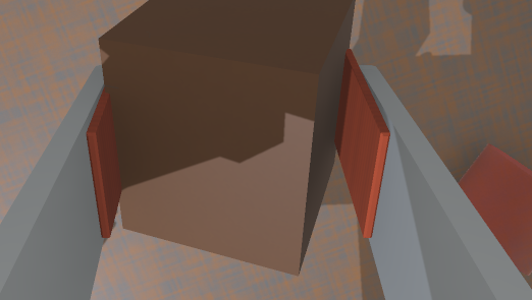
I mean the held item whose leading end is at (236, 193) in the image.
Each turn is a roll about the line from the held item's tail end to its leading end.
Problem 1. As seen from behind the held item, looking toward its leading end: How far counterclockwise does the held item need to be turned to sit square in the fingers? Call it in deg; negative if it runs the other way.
20
